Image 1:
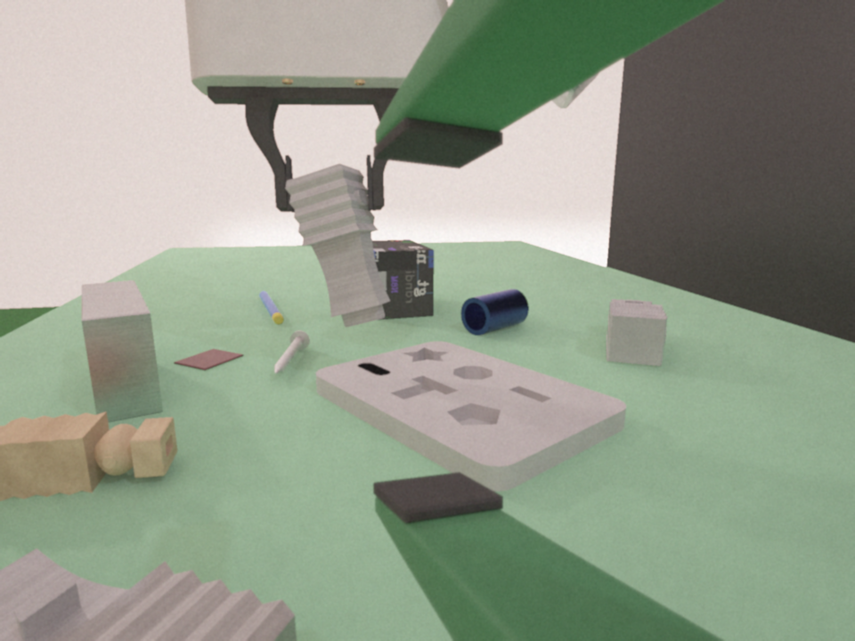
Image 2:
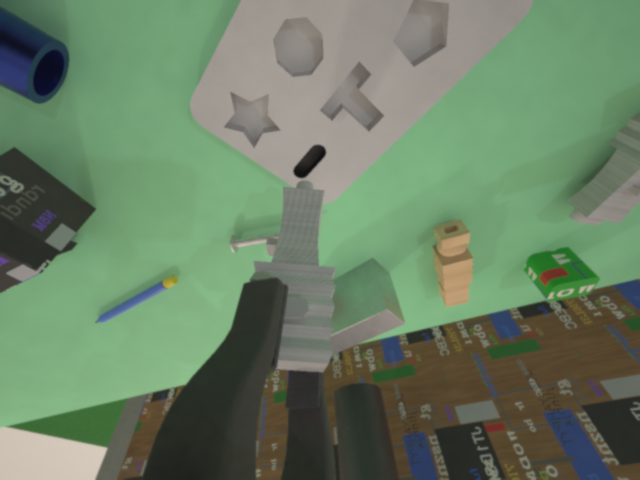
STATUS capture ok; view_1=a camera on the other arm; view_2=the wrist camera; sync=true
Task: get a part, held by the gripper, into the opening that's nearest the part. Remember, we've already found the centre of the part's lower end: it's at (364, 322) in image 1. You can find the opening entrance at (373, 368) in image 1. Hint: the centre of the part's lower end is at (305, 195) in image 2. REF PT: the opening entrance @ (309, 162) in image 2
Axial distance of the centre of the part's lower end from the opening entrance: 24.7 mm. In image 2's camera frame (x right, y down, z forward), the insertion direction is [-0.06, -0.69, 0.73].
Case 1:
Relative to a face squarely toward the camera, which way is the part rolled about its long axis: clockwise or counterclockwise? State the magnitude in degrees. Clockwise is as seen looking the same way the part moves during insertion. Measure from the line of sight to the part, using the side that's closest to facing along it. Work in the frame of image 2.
Counterclockwise, 4 degrees

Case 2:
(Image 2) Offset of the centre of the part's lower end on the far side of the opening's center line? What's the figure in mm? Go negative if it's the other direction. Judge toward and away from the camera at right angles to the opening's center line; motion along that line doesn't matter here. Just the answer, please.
+5.1

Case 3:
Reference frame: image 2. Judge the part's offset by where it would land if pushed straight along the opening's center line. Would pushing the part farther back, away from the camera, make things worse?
Yes

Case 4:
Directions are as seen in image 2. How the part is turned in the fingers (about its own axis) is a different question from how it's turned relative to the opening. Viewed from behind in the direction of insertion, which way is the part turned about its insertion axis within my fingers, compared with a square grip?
Clockwise

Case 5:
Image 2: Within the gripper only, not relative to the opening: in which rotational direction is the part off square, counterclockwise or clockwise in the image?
Clockwise

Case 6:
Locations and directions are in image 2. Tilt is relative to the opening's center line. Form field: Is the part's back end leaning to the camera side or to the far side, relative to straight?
The back end leans 16° to the far side.

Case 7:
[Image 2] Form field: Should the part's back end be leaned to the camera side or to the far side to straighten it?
The back end should be leaned 16° to the camera side.

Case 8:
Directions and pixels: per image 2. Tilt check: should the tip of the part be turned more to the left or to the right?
left

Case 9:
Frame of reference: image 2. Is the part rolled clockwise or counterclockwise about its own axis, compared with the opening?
Counterclockwise

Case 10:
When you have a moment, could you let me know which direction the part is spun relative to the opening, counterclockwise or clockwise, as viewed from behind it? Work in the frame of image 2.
Counterclockwise
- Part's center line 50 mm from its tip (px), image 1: (339, 230)
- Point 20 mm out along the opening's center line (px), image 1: (373, 333)
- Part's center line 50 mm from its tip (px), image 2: (294, 288)
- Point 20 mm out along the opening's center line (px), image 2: (310, 181)
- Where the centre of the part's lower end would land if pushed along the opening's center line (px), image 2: (304, 170)
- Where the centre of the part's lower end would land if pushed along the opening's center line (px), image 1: (366, 366)

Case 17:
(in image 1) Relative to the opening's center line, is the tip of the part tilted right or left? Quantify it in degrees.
Right, 14 degrees

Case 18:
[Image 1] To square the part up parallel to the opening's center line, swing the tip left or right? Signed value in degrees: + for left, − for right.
+14

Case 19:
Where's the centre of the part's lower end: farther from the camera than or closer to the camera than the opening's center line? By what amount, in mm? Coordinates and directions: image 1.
Farther, 4.4 mm
